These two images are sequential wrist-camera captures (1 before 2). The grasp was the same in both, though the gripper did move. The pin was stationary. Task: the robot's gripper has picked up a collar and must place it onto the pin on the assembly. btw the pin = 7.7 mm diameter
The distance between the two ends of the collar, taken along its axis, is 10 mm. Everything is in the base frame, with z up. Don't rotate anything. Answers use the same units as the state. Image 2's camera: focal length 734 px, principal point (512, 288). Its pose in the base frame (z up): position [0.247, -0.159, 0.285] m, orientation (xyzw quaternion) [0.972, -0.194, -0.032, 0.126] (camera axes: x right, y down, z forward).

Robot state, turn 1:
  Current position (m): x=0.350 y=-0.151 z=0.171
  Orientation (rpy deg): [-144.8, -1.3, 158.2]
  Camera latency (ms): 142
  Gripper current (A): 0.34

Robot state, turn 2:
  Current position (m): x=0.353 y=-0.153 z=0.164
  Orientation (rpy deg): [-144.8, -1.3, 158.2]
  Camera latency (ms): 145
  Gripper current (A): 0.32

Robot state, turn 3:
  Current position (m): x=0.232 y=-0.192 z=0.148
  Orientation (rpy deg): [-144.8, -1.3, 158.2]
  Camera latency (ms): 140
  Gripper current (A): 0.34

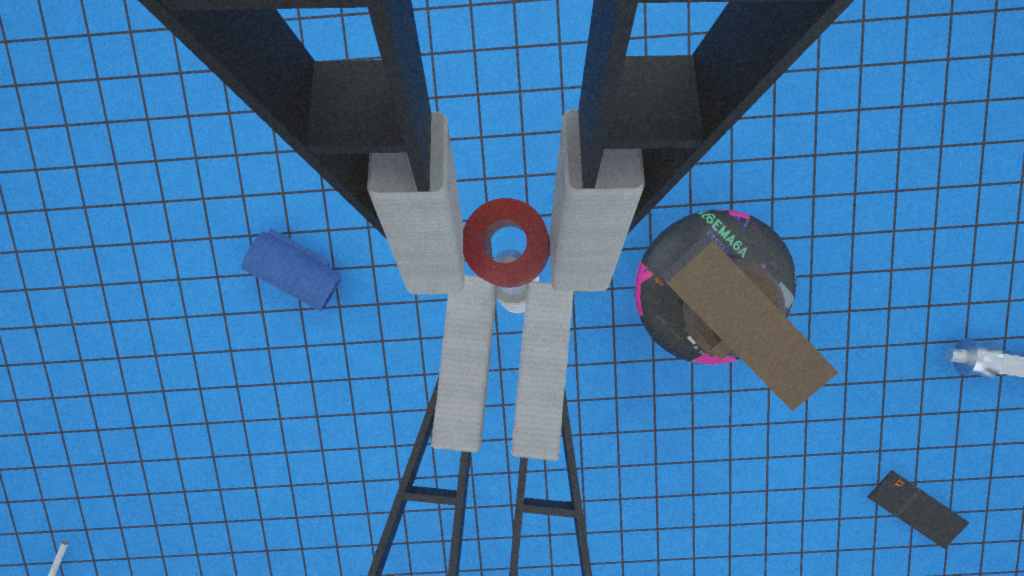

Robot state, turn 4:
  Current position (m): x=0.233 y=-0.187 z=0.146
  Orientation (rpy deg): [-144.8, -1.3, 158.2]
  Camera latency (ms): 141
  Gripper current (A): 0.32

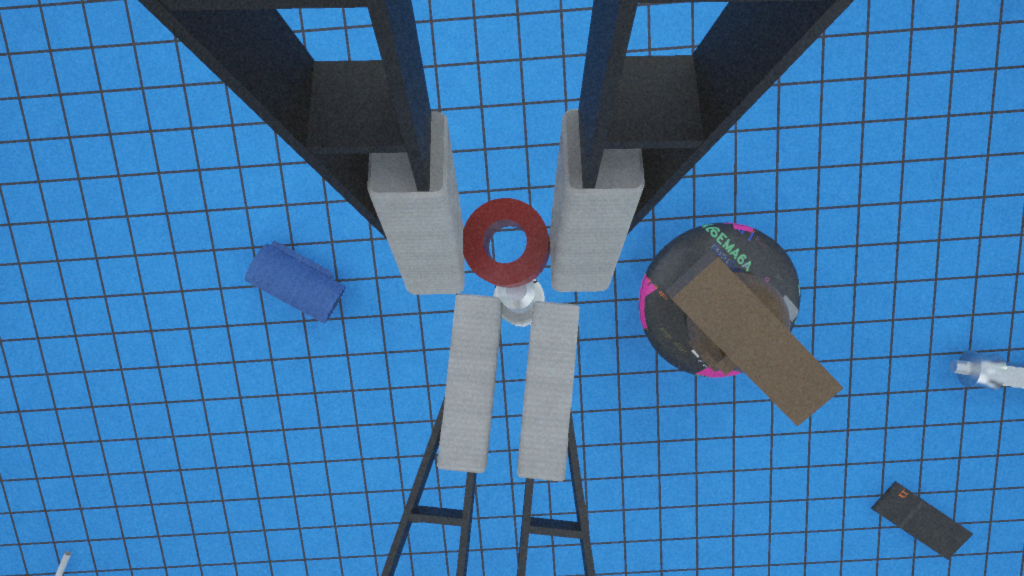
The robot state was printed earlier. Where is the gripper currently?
x=0.233 y=-0.187 z=0.146
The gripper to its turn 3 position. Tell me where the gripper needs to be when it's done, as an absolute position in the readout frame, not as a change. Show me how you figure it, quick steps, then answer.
Now at x=0.233 y=-0.187 z=0.146
Move by x=-0.001 y=-0.005 z=0.002
x: 0.233 - 0.001 = 0.232
y: -0.187 - 0.005 = -0.192
z: 0.146 + 0.002 = 0.148
Final answer: x=0.232 y=-0.192 z=0.148
